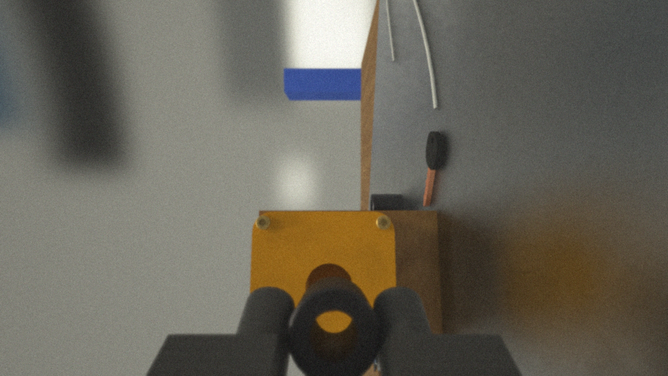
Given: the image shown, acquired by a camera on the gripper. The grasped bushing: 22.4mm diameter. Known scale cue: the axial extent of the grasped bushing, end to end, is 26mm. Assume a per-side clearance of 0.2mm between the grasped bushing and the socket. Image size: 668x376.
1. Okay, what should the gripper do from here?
Shift the grasped bushing 2 mm left. Then slide it straight in.
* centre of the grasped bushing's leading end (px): [334, 313]
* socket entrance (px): [329, 287]
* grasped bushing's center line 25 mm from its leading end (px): [334, 335]
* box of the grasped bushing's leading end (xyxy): [298, 276, 369, 350]
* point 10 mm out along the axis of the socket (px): [328, 291]
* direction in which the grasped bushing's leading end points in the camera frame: [0.00, 0.15, 0.99]
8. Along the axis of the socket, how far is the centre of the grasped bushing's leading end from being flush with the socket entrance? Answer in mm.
Unclear from nearly end-on: about 44 to 61 mm. A look from the side would settle it.
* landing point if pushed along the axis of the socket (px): [334, 288]
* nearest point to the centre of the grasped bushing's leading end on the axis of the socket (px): [326, 312]
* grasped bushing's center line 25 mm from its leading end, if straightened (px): [334, 335]
